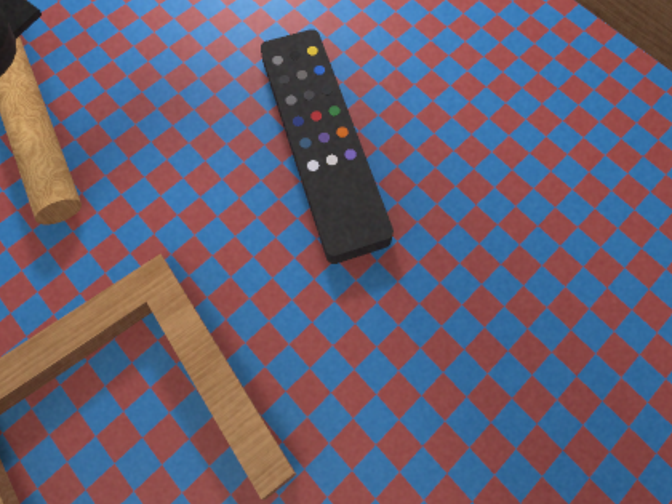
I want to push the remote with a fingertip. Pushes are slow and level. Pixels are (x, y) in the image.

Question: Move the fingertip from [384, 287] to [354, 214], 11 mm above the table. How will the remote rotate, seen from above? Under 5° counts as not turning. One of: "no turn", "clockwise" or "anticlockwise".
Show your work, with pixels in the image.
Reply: In the image, it goes mostly up.
The center of mass is at [322, 138].
The push's line passes through the center of mass.
Pushing up, through the center of mass, slides it with almost no turn.
Answer: no turn
